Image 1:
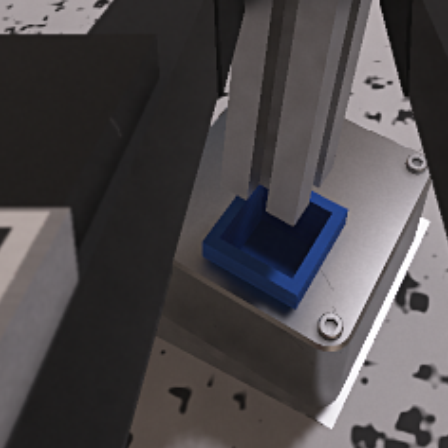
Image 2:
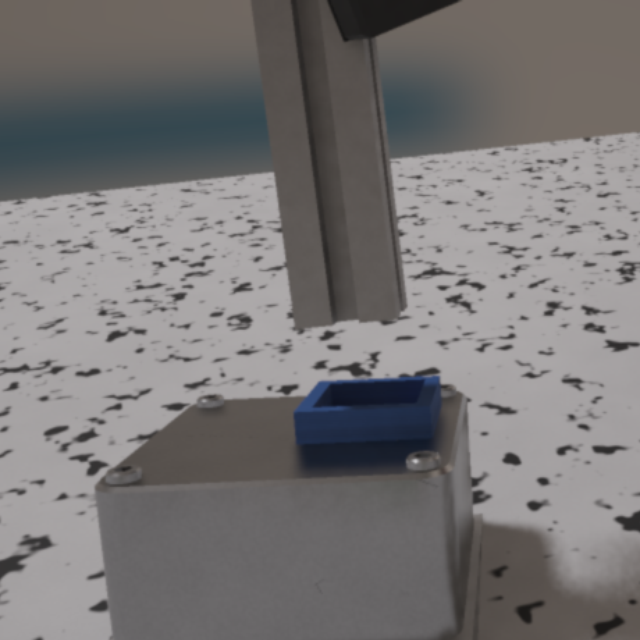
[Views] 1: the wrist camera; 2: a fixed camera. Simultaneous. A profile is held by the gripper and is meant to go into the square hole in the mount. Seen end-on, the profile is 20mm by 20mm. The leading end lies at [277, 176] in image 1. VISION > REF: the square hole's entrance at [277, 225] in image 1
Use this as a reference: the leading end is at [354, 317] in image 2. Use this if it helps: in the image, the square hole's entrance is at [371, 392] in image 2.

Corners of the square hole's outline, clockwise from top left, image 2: [330, 383], [425, 379], [416, 403], [311, 407]
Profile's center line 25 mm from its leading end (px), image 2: [338, 195]
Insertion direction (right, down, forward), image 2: [0.04, 0.98, 0.18]
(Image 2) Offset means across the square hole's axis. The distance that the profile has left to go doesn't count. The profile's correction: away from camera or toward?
Away from the camera.
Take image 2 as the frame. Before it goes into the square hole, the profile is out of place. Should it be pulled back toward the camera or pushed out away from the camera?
Pushed out
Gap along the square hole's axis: 16.4 mm
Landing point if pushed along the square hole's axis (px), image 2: [359, 395]
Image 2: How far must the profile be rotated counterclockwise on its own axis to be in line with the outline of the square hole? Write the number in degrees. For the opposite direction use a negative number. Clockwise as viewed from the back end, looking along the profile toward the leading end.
0
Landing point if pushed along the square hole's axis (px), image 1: [275, 215]
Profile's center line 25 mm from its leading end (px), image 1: [289, 105]
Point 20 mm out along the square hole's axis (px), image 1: [280, 177]
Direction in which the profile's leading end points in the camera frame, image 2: [0.10, 0.99, 0.14]
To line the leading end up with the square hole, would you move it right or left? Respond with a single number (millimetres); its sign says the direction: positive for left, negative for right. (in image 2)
-2.5
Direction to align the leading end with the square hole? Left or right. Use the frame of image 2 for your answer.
Right
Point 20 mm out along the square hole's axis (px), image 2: [364, 298]
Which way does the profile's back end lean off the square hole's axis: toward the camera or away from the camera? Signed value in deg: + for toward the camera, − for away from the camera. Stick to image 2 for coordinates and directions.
-3
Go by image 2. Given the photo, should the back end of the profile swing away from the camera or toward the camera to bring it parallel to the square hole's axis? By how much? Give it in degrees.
3° toward
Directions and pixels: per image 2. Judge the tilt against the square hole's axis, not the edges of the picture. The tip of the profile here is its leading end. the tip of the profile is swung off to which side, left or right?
right
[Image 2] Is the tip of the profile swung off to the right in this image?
Yes.
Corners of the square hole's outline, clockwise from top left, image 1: [263, 177], [332, 212], [292, 278], [219, 238]
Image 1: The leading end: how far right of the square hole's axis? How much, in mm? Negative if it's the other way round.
-0.7
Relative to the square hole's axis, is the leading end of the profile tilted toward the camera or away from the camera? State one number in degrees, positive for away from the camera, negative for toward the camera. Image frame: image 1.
-2
